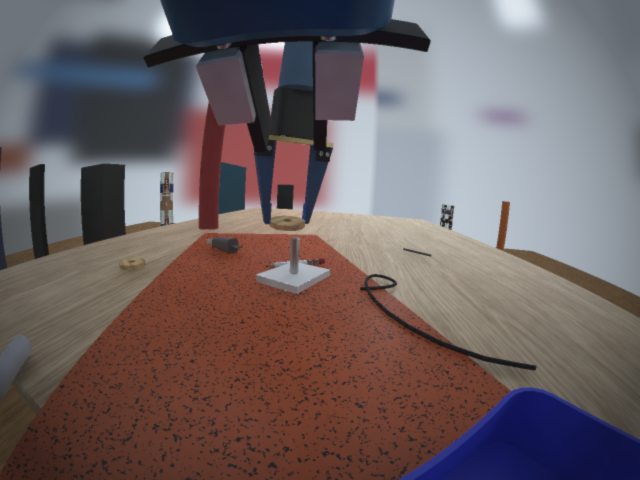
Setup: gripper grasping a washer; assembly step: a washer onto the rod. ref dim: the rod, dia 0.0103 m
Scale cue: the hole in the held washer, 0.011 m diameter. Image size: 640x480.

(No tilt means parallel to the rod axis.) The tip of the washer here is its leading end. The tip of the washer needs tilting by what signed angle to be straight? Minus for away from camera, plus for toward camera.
+9°
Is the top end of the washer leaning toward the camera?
Yes
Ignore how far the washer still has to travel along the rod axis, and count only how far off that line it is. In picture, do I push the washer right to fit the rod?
Yes
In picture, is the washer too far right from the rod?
No
